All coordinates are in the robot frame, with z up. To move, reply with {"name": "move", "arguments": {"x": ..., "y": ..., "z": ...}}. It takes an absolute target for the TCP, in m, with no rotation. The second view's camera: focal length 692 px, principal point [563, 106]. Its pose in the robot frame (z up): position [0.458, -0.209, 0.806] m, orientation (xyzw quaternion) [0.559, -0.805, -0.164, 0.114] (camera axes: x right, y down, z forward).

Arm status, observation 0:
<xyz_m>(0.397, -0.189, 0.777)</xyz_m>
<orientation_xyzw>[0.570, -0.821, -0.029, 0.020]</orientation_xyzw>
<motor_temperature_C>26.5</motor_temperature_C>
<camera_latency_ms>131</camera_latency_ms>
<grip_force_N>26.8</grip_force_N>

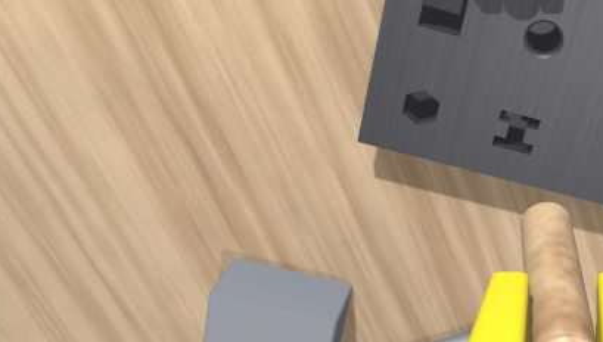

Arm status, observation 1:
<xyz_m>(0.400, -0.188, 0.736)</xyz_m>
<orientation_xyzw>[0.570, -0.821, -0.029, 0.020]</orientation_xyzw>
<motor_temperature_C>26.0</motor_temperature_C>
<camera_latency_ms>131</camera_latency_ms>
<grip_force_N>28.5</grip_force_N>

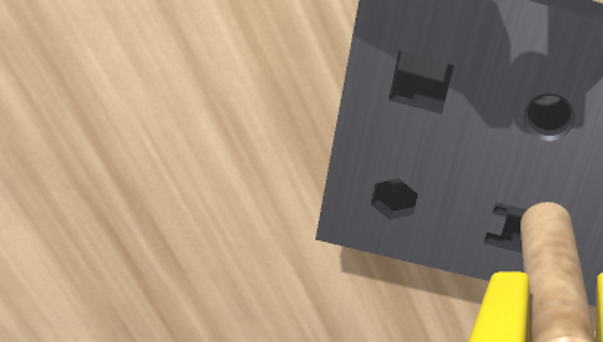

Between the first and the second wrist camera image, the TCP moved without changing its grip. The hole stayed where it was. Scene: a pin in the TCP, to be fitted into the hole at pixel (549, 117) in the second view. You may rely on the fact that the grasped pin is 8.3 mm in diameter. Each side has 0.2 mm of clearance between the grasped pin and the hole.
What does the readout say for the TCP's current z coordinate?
0.736 m
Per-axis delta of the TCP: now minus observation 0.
(0.003, 0.001, -0.041)
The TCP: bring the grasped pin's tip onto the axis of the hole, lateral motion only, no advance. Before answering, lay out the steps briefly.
Now at (0.400, -0.188, 0.736)
Move by (0.006, -0.003, 0.000)
x: 0.400 + 0.006 = 0.406
y: -0.188 - 0.003 = -0.191
z: 0.736 + 0.000 = 0.736
So: {"name": "move", "arguments": {"x": 0.406, "y": -0.191, "z": 0.736}}
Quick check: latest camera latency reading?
131 ms
